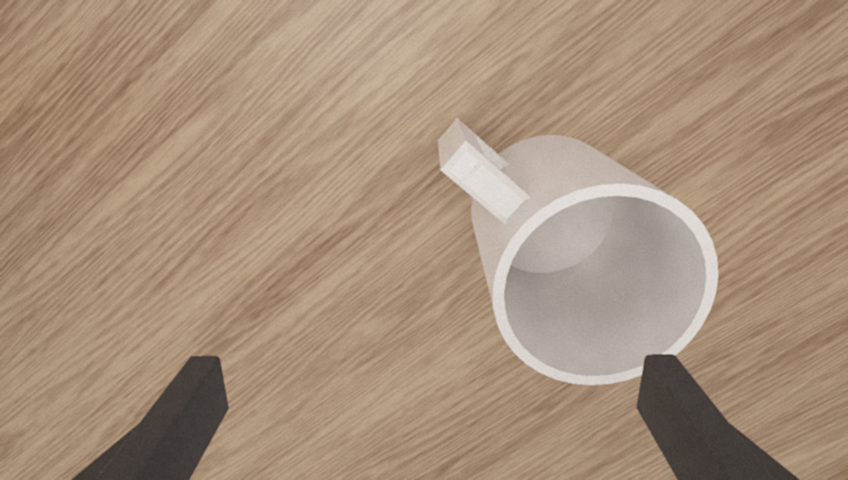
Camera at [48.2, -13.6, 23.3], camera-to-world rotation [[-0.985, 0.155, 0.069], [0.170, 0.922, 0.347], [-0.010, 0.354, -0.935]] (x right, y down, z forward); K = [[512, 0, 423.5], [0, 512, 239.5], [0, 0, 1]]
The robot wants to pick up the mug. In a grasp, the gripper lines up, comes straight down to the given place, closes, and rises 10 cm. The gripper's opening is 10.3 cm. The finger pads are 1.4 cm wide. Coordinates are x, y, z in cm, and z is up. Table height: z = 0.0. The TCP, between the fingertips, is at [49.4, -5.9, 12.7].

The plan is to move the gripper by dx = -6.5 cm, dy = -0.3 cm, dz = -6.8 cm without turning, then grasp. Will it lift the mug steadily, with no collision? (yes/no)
yes
